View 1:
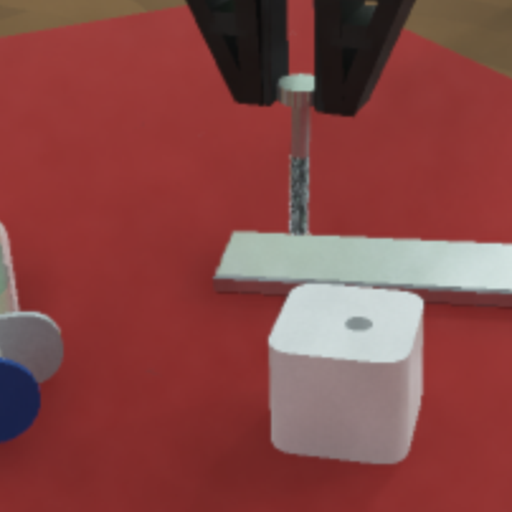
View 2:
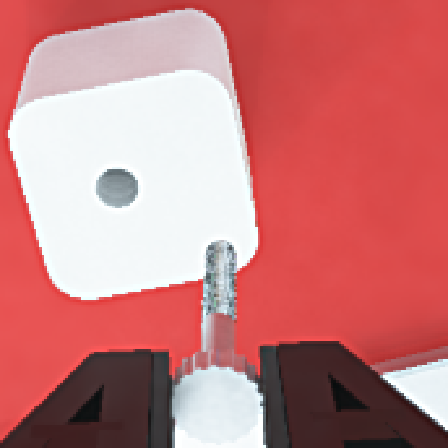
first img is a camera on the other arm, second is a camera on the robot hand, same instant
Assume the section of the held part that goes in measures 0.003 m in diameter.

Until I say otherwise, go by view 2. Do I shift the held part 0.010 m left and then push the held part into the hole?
Not yet. Swing the held part's tail end 3° right, pivoting on its tip. Then make that move, and slide it straight in.
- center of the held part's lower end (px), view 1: (298, 231)
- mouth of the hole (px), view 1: (358, 323)
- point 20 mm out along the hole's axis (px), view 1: (358, 210)
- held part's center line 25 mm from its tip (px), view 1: (301, 84)
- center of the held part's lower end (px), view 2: (220, 253)
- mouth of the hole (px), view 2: (117, 188)
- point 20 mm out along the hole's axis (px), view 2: (108, 285)
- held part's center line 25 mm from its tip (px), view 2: (216, 403)
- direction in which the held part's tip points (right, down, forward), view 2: [0.03, -0.51, 0.86]
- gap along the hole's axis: 0.015 m
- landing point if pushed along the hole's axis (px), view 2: (216, 185)
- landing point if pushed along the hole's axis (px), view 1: (300, 312)
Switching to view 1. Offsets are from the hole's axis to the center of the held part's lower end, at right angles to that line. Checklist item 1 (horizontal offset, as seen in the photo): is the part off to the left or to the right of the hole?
Left
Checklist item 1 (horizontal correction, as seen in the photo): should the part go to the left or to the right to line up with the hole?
Right
